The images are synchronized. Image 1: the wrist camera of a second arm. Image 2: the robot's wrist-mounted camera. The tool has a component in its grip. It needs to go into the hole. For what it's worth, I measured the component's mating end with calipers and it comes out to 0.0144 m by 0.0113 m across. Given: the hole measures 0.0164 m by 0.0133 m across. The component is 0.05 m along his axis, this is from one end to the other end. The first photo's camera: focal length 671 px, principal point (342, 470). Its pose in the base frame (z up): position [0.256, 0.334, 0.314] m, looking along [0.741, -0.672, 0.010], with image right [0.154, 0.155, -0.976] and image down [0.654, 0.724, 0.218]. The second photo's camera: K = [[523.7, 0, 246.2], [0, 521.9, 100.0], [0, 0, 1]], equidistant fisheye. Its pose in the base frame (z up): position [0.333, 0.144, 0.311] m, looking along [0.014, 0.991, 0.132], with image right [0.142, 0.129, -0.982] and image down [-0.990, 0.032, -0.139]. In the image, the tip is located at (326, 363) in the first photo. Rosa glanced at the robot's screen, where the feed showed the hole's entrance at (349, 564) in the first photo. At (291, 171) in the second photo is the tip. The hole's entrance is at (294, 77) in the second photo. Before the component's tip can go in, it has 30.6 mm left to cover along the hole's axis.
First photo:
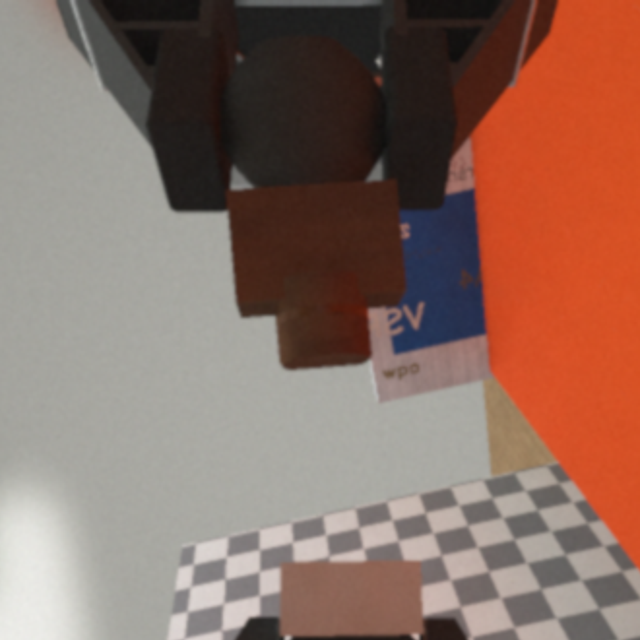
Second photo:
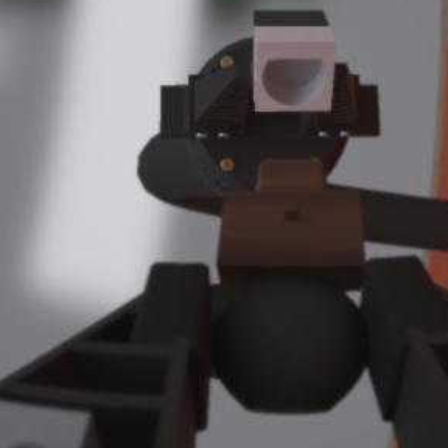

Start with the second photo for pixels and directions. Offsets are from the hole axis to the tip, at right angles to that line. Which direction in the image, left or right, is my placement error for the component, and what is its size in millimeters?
Left, 4.3 mm
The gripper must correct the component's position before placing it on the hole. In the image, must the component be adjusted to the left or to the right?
To the right
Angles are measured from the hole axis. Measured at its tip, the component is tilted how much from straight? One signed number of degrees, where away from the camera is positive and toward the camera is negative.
-9°
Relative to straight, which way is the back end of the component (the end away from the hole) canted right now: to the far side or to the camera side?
Far side
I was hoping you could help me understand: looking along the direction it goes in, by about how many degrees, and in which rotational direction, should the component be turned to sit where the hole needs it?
3° clockwise
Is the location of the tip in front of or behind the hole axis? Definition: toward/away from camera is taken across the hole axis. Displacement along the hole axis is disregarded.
Behind
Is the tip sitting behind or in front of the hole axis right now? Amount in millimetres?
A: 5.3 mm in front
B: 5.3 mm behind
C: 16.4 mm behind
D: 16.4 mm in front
B
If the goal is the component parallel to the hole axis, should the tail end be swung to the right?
Yes
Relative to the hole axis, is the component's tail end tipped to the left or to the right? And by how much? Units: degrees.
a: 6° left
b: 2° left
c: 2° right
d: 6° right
a
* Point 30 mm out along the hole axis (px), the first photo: (346, 379)
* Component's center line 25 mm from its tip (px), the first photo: (311, 203)
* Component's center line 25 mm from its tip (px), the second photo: (290, 275)
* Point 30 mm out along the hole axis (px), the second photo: (308, 146)
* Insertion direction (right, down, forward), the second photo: [-0.01, -0.50, 0.87]
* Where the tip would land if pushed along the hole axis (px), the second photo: (281, 98)
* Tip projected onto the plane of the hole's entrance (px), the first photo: (328, 562)
